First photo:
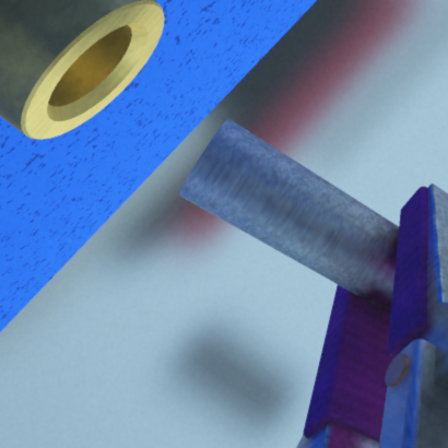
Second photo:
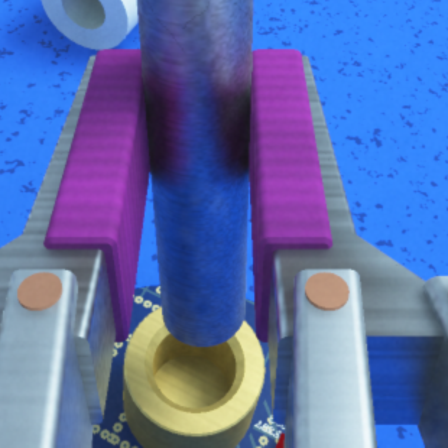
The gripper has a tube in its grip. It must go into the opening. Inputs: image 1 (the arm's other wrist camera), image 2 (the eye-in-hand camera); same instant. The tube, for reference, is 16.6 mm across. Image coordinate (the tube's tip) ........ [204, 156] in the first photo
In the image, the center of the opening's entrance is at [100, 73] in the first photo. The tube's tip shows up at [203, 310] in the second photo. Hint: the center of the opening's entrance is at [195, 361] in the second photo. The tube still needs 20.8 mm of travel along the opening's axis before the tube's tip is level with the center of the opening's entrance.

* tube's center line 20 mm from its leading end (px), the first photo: [300, 214]
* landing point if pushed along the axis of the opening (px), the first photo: [102, 72]
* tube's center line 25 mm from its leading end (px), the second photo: [201, 221]
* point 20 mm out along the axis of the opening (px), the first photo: [199, 154]
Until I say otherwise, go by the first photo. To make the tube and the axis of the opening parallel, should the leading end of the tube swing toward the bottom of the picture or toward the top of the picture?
up
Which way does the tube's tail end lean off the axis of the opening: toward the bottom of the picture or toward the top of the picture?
up
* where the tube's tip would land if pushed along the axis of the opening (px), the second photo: [195, 359]
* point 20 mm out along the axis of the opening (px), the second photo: [203, 314]
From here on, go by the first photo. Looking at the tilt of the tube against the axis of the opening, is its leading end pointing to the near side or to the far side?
near side
